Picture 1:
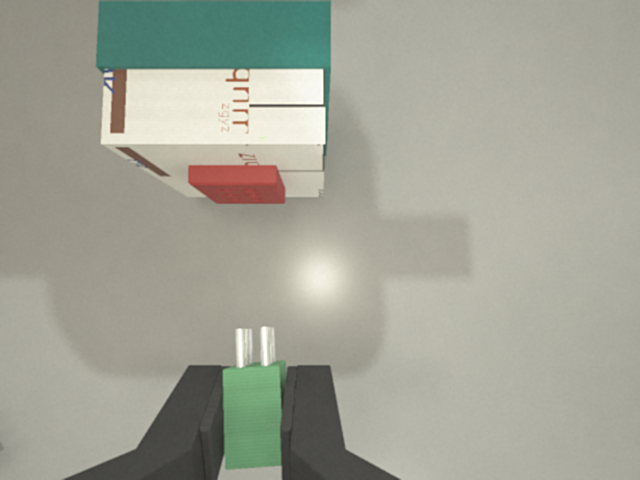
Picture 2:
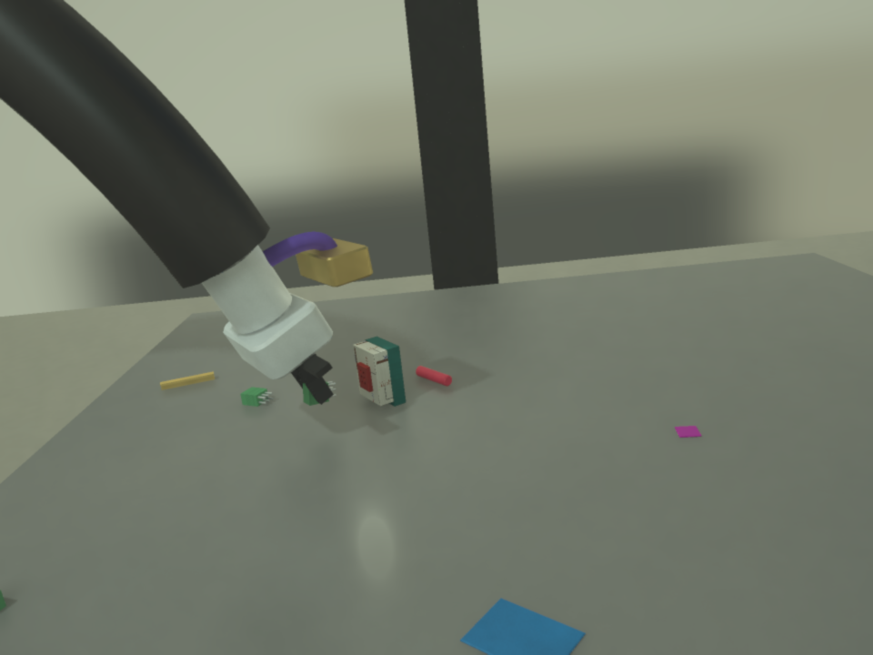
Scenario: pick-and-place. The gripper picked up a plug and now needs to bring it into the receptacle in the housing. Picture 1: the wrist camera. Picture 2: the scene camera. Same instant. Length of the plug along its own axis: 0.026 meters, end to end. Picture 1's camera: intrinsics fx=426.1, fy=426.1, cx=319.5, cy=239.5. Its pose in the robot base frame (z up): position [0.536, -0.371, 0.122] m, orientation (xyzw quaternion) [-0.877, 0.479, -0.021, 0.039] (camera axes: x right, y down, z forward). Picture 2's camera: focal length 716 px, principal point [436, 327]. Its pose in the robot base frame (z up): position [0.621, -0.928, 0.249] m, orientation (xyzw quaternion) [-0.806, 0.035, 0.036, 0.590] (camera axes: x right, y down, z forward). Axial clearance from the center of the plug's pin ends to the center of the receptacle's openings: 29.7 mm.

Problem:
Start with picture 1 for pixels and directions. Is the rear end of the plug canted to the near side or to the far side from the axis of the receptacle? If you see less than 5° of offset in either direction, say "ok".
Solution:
near side
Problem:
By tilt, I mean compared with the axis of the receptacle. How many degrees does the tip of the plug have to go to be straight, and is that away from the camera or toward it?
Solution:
8°, toward the camera
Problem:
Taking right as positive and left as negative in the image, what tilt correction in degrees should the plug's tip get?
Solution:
3°
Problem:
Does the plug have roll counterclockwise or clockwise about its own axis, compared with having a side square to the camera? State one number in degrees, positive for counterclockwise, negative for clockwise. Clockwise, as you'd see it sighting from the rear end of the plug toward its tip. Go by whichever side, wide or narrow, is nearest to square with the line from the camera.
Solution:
9
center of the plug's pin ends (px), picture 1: [255, 328]
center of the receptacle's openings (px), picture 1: [242, 195]
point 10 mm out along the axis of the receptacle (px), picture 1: [241, 239]
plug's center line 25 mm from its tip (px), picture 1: [260, 450]
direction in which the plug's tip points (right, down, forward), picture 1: [-0.07, -0.98, 0.21]
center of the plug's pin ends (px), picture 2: [333, 388]
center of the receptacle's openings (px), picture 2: [362, 377]
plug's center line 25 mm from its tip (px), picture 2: [307, 394]
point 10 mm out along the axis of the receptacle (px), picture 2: [352, 381]
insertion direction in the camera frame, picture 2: [0.83, -0.25, 0.50]
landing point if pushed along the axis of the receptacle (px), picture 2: [364, 378]
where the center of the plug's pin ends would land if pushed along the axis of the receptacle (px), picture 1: [257, 195]
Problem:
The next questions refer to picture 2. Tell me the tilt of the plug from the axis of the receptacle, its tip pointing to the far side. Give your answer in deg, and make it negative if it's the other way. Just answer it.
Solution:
6
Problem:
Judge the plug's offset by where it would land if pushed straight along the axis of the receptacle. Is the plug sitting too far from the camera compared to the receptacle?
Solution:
No
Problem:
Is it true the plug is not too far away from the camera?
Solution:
Yes
